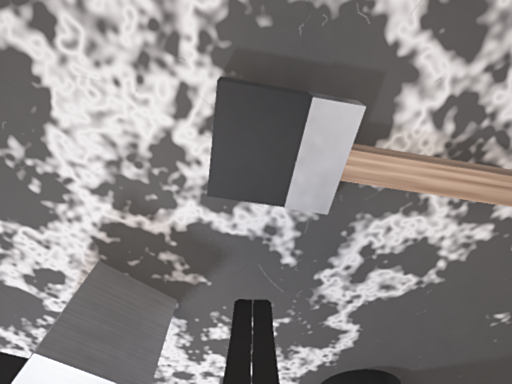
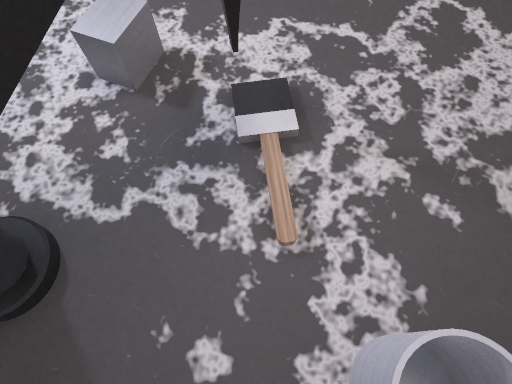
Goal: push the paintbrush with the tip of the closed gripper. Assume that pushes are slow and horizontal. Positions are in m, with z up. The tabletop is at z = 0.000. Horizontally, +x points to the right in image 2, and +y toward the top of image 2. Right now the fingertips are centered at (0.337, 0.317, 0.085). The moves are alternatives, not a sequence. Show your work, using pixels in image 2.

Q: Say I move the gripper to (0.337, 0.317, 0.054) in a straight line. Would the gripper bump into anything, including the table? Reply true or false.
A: Path of the gripper's tip: (234, 48) to (236, 74)
Height above the table: 0.085 m to 0.054 m
Nothing is in the way.
Answer: false

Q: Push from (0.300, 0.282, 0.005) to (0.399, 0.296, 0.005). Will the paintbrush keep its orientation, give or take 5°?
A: Center of mass: (268, 134)
Path: (204, 133) to (297, 122)
Looking along the push, its line passes 0.012 m left of the center of mass.
Pushing on the left turns it clockwise.
Answer: No

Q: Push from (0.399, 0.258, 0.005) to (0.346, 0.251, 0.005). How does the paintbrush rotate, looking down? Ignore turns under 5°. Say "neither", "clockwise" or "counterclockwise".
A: Center of mass: (268, 134)
Path: (298, 152) to (247, 158)
Looking along the push, its line passes 0.025 m left of the center of mass.
Pushing on the left turns it clockwise.
Answer: clockwise

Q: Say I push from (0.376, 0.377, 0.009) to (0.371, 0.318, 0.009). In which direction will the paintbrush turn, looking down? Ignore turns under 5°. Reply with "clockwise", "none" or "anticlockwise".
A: Center of mass: (268, 134)
Path: (274, 62) to (270, 103)
Looking along the push, its line passes 0.001 m right of the center of mass.
That leaves almost no lever to turn it.
Answer: none

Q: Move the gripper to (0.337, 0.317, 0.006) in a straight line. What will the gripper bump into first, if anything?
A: Path of the gripper's tip: (234, 48) to (239, 106)
Height above the table: 0.085 m to 0.006 m
After 0.073 m, a finger hits the paintbrush at (241, 102).
Answer: The paintbrush
